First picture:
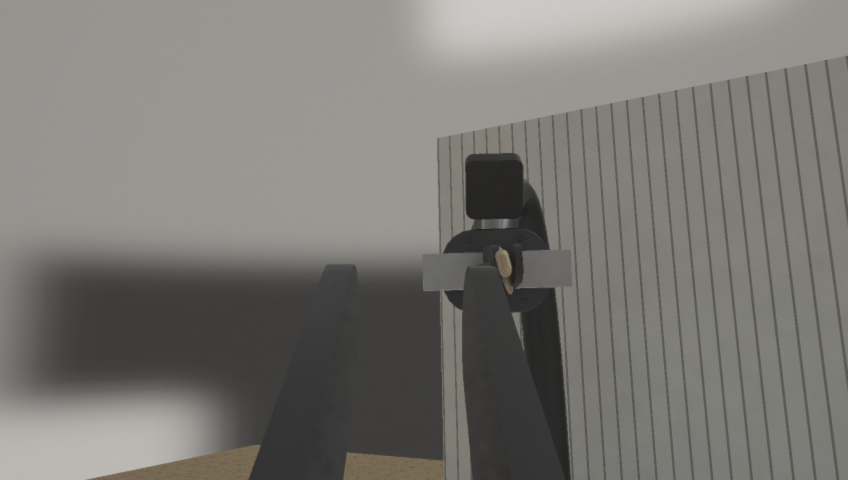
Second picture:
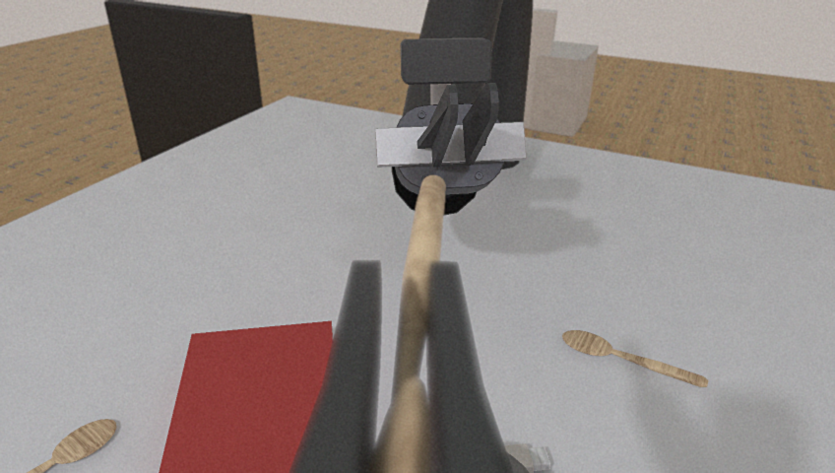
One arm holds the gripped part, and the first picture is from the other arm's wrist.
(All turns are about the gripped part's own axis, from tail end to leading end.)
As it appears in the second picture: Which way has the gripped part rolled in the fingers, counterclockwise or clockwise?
Clockwise

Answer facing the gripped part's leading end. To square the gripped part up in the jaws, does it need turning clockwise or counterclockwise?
Clockwise

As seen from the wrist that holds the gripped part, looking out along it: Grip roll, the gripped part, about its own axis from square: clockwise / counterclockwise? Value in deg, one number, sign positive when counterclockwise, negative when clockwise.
-12
